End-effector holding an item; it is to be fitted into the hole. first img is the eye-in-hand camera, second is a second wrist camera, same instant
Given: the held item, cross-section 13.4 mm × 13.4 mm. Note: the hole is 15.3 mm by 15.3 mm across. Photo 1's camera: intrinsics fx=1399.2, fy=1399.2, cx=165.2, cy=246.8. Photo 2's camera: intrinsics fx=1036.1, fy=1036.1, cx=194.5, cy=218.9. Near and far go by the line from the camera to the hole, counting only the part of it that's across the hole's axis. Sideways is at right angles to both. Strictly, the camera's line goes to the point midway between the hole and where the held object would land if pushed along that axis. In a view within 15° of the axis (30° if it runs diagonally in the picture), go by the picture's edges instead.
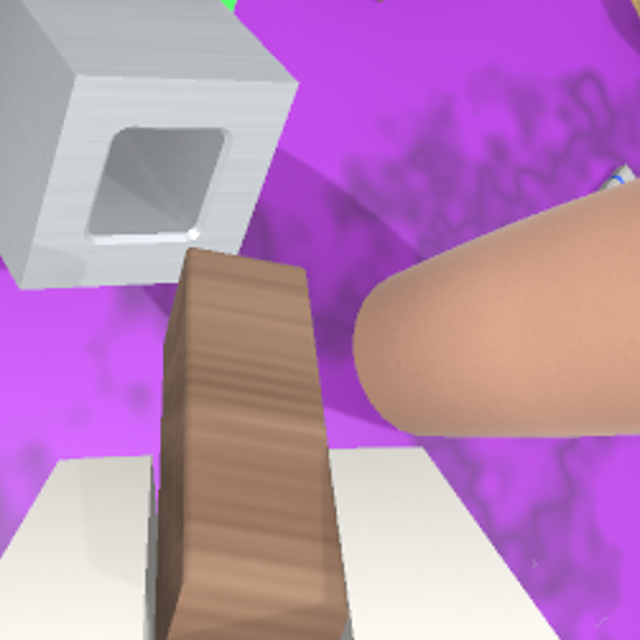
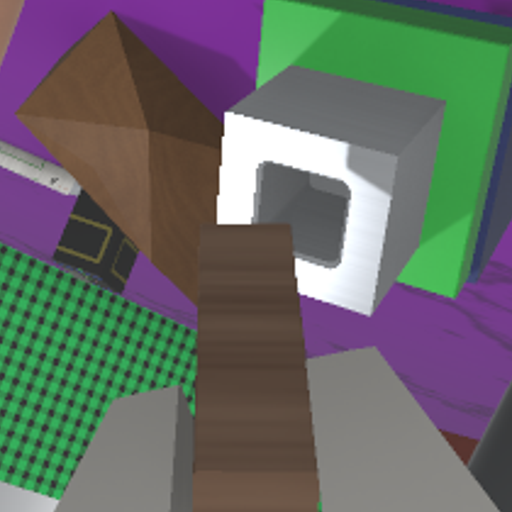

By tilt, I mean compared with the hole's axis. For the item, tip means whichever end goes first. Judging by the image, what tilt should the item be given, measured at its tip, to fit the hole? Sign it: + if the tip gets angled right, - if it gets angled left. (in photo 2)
23.4°
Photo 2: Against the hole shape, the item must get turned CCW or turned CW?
CW
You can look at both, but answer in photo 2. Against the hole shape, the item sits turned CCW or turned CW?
CCW
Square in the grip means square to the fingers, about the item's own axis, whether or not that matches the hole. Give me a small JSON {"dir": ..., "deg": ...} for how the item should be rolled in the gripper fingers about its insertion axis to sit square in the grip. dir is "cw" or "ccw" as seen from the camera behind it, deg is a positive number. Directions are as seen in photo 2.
{"dir": "ccw", "deg": 15.0}
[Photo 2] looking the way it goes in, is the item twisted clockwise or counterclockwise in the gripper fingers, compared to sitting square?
clockwise
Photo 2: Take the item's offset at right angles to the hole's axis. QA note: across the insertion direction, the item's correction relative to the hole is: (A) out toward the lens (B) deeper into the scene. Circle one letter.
B
